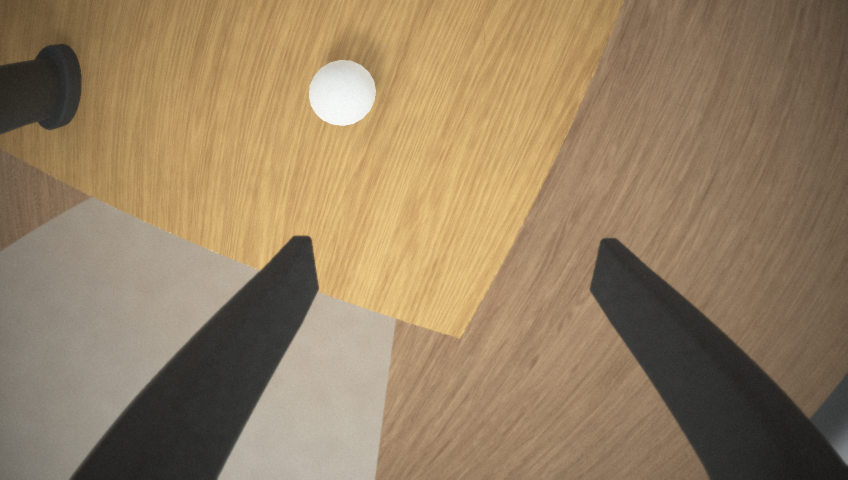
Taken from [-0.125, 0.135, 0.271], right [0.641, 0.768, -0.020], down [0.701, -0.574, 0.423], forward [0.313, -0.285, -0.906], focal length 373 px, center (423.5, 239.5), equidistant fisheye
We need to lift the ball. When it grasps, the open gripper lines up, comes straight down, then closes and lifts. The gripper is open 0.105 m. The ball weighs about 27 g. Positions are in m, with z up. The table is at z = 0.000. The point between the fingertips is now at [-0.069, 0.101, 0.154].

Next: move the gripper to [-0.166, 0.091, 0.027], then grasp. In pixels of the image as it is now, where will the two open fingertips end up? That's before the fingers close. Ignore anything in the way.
[265, 81] and [420, 70]

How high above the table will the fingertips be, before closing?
0.027 m

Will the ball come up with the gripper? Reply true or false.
true

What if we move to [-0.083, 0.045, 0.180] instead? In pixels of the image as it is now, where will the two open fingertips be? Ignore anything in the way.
[189, 347] and [462, 367]

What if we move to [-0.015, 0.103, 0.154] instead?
[414, 351] and [642, 341]

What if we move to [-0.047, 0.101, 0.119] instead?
[369, 259] and [586, 260]

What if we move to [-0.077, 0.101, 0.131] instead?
[318, 224] and [566, 226]
